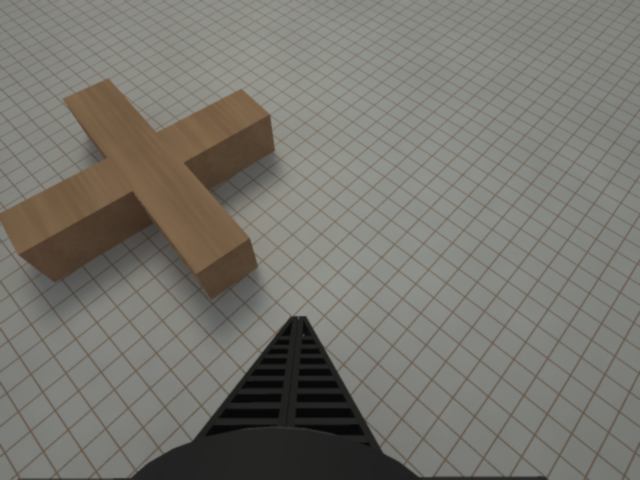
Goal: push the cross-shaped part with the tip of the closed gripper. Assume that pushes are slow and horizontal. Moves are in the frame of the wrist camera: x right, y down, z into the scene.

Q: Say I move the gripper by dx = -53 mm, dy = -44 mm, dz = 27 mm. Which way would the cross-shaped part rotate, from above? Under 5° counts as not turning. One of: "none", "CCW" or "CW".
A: none

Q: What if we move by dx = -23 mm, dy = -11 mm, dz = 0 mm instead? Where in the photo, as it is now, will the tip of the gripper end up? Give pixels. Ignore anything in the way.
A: [240, 294]

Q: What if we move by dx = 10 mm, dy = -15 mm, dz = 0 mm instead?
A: [323, 285]

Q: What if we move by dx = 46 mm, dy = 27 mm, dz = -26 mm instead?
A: [431, 419]

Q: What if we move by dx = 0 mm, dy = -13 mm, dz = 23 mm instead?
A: [301, 282]

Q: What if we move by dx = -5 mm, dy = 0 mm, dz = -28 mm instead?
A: [278, 339]

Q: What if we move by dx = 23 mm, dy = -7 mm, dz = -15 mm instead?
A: [360, 311]

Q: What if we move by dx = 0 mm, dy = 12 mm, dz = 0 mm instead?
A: [298, 352]

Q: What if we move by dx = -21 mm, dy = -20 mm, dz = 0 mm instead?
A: [245, 272]
